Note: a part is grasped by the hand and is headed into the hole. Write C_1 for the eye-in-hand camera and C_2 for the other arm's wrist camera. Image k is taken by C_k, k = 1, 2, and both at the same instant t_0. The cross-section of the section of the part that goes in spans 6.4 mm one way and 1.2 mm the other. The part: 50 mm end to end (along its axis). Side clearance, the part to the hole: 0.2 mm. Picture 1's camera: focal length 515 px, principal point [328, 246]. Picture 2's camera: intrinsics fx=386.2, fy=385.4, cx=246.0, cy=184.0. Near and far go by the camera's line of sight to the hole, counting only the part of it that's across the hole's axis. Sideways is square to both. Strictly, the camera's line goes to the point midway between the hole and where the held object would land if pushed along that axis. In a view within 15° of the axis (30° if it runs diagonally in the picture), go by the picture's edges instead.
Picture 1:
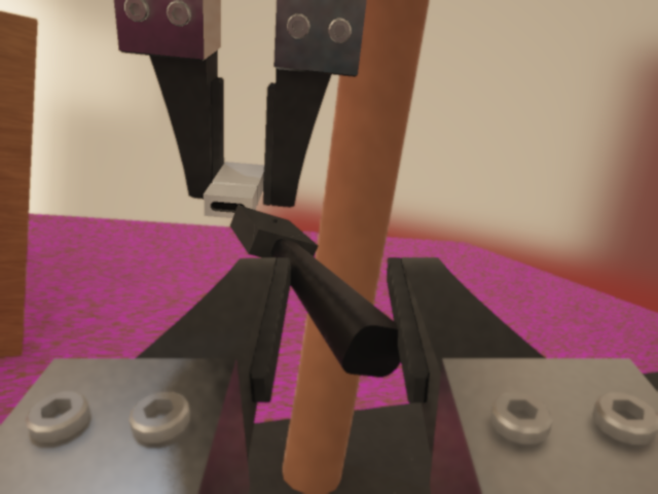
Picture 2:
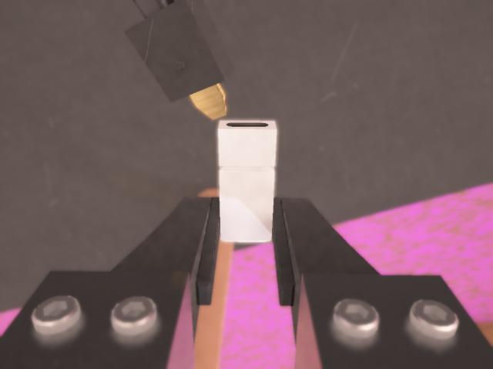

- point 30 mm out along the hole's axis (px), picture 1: [190, 280]
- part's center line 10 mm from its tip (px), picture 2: [189, 63]

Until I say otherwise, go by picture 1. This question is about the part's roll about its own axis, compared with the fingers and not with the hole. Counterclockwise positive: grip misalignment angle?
-28°
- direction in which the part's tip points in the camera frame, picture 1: [-0.44, -0.41, 0.80]

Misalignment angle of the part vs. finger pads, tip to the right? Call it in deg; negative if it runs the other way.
-27
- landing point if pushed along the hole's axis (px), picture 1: [251, 209]
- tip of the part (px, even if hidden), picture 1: [250, 212]
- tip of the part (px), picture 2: [219, 116]
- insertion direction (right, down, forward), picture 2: [-0.01, 0.89, 0.46]
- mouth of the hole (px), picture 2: [247, 124]

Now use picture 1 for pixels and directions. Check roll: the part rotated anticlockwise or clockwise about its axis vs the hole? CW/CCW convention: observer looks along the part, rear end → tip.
clockwise

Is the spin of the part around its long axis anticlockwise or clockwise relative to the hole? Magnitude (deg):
22 degrees clockwise
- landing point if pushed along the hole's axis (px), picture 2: [219, 124]
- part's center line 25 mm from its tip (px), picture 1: [298, 265]
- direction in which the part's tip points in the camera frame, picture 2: [0.45, 0.78, 0.44]

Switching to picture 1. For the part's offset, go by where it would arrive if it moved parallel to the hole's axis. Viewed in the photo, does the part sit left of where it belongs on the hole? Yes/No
No

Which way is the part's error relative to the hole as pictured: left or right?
Right
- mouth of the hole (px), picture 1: [228, 207]

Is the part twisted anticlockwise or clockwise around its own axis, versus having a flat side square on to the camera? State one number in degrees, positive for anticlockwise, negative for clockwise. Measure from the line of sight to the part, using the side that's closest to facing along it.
29
